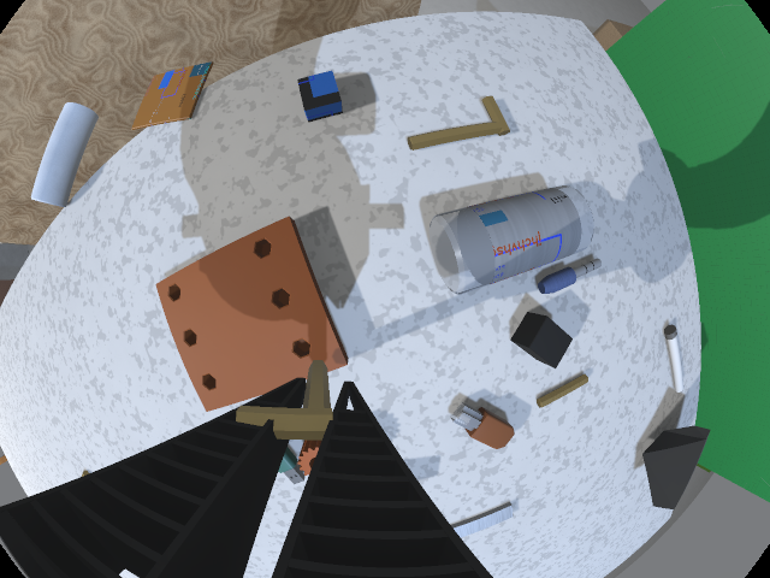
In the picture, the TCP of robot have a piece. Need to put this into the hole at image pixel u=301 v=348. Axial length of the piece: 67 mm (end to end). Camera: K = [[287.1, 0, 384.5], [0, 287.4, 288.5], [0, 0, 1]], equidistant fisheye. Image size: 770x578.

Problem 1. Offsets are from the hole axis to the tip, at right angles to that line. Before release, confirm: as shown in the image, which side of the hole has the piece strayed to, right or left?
Right
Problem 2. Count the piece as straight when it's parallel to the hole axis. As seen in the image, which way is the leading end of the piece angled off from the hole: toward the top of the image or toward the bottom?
bottom
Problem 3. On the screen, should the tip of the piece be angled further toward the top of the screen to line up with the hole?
Yes
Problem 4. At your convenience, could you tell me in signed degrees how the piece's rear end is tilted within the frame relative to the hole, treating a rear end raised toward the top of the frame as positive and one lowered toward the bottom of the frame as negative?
+3°
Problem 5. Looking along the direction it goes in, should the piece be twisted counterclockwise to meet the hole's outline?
Yes.
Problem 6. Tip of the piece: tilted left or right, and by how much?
Left by 8°
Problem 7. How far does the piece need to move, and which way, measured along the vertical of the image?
8.1 mm toward the top
